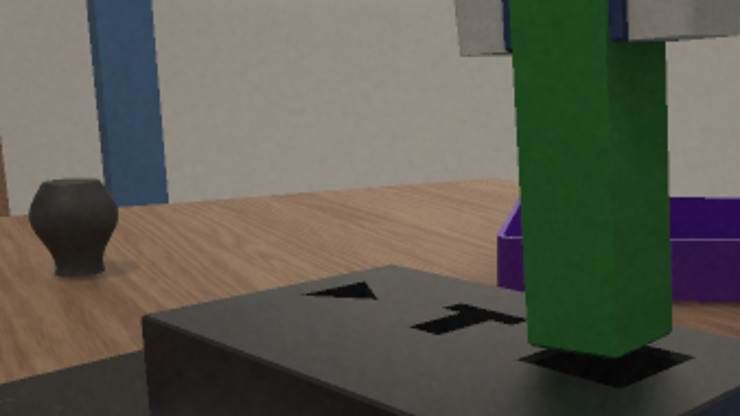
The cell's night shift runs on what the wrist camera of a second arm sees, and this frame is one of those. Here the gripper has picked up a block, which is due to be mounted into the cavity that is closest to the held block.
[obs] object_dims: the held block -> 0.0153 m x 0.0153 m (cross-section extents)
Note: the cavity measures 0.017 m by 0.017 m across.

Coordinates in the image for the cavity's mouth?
(606, 358)
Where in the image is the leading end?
(600, 341)
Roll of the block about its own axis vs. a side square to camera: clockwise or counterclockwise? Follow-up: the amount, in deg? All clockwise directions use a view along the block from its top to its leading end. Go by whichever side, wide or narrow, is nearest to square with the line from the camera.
clockwise, 34°
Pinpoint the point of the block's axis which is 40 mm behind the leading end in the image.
(589, 62)
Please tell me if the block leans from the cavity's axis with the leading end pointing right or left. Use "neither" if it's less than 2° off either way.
right
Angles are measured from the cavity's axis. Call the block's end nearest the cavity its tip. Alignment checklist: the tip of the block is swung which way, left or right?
right
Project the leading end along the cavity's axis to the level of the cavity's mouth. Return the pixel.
(600, 355)
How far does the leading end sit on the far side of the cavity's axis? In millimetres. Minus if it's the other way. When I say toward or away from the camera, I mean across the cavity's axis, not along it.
1.5
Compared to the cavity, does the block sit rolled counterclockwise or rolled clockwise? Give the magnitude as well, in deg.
counterclockwise, 4°
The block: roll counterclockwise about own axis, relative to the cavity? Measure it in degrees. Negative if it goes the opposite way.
4
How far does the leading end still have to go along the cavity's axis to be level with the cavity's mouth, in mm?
2.2 mm
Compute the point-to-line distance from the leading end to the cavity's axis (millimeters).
1.7 mm
